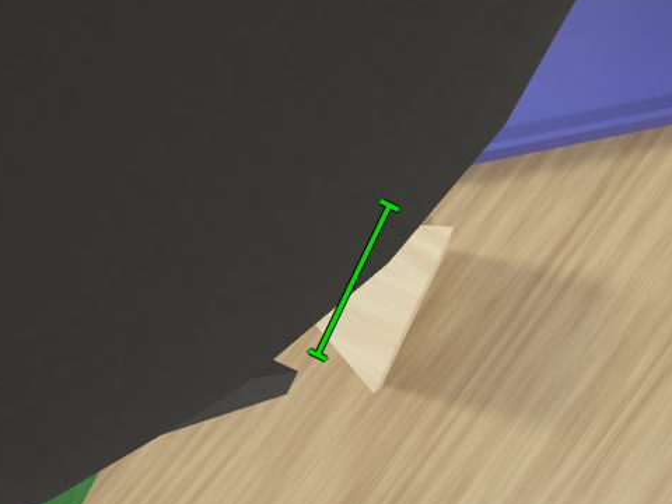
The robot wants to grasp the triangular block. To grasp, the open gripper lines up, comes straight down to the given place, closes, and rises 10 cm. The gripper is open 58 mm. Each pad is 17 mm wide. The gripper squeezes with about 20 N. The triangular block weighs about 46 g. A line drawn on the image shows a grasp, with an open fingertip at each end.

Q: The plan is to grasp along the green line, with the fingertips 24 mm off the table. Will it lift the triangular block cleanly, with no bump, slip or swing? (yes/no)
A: yes
